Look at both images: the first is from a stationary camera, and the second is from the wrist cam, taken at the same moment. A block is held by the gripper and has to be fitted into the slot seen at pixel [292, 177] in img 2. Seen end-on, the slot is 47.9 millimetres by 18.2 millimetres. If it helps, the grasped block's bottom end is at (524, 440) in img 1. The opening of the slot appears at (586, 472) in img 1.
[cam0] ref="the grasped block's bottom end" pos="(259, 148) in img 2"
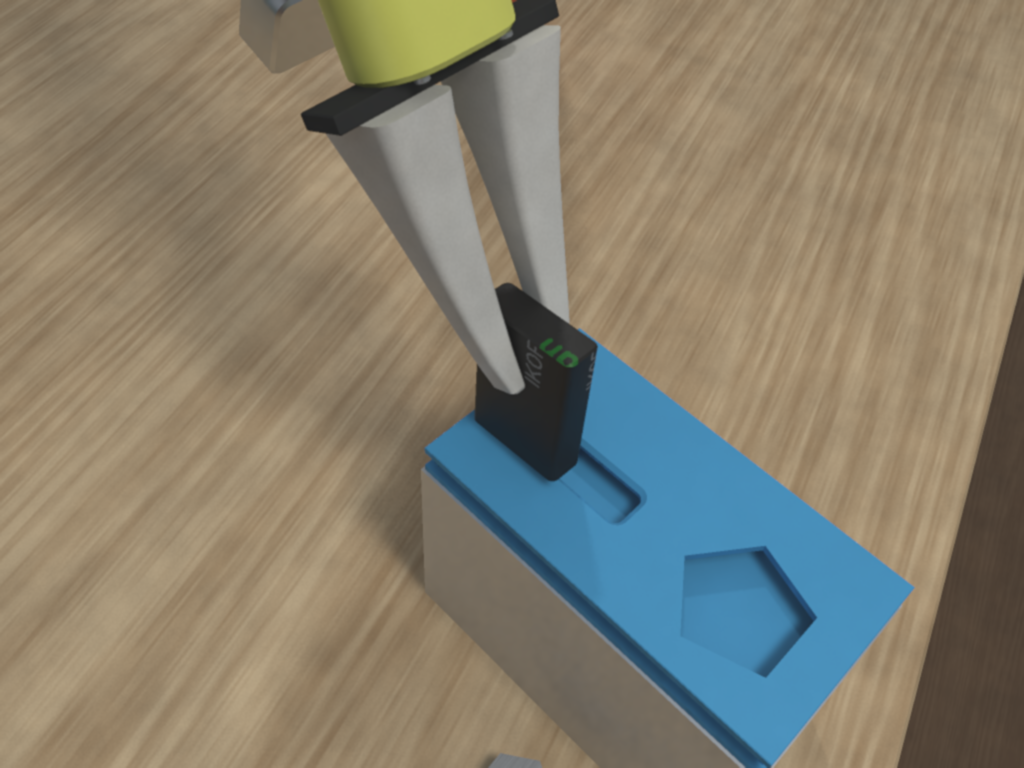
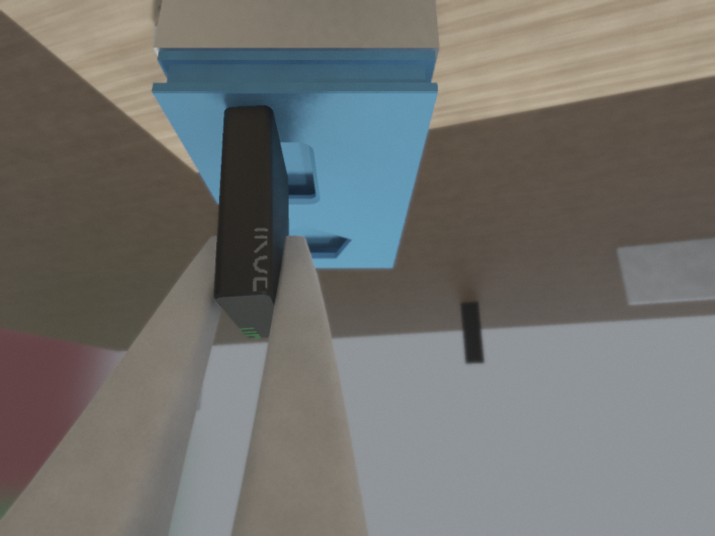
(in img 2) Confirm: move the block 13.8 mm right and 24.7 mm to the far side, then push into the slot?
No. Tilt the block's tail end 3° left and 5° to the far side, pivoting on its leading end. Then make that move, and guide it straight in.
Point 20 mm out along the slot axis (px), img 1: (593, 446)
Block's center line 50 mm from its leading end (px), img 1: (533, 356)
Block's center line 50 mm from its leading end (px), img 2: (257, 267)
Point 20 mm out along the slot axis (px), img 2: (290, 218)
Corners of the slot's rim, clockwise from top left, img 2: (261, 145), (307, 145), (316, 202), (279, 202)
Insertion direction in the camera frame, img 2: [0.00, -0.94, 0.34]
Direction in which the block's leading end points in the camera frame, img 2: [-0.07, -0.91, 0.40]
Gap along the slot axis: 3.2 mm
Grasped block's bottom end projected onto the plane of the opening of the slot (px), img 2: (260, 141)
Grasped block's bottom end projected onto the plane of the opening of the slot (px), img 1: (524, 444)
